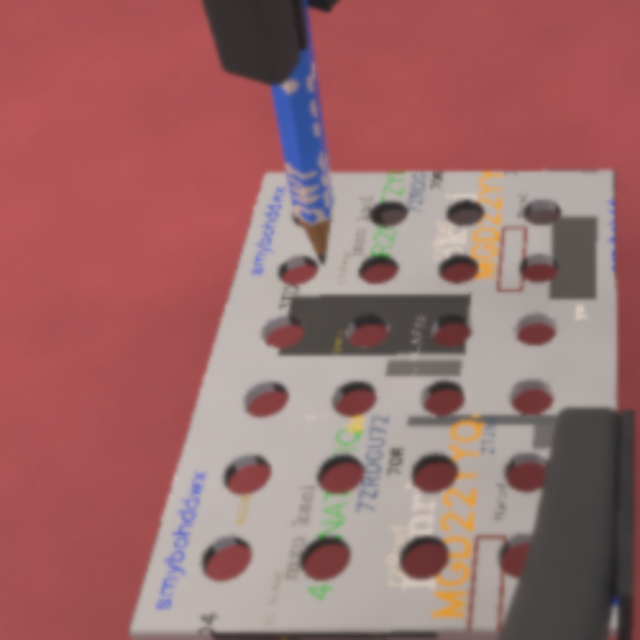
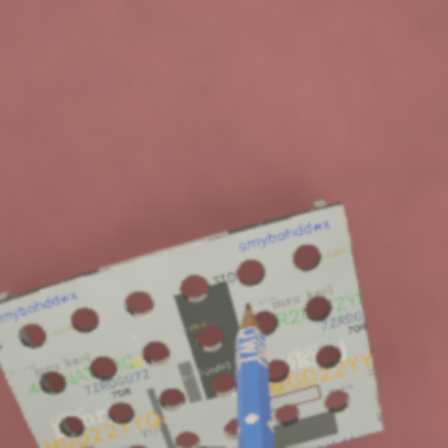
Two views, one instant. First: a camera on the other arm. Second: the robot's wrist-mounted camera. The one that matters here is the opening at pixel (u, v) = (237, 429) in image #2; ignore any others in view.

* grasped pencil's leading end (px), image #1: (323, 263)
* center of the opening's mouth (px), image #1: (535, 328)
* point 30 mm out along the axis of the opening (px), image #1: (525, 217)
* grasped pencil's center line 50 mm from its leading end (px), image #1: (294, 82)
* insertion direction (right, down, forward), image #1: [0.01, 0.65, 0.76]
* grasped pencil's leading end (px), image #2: (248, 303)
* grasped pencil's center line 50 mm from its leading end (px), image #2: (254, 421)
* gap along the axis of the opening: 5.0 mm
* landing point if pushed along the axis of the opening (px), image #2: (245, 297)
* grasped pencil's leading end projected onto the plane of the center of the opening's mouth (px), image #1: (328, 280)
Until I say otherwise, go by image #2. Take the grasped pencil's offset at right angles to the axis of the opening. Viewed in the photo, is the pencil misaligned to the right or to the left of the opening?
Right
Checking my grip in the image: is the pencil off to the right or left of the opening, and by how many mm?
Right, 12.0 mm
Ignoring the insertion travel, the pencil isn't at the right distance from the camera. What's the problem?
It's too close to the camera.
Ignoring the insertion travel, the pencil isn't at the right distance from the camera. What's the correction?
Move it farther from the camera.
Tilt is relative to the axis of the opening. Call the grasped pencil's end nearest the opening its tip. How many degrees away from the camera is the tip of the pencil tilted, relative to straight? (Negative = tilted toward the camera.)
-8°
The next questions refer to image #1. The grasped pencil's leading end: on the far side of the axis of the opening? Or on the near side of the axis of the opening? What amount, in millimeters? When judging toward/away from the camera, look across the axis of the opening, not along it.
far side, 23.4 mm
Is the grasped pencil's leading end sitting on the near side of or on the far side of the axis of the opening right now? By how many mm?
far side, 23.4 mm
